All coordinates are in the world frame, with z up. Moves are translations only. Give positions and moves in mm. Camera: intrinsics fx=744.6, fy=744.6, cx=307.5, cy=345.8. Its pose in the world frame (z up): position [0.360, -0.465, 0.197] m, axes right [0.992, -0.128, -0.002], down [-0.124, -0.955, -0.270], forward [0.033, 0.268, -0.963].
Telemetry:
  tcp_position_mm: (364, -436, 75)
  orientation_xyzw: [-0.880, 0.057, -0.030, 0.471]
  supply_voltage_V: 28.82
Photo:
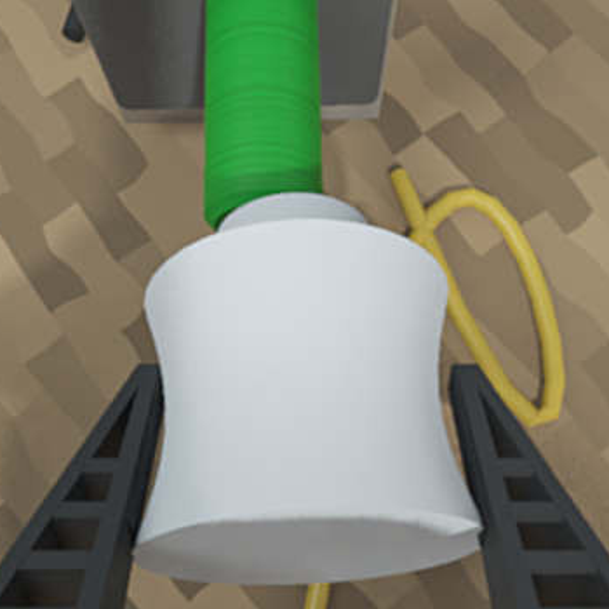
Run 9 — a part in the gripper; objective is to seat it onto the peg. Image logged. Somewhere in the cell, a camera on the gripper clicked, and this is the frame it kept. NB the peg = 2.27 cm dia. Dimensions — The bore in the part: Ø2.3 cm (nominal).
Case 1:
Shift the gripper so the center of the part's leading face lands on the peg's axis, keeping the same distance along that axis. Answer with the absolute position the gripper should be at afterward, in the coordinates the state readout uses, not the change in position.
(358, -435, 72)
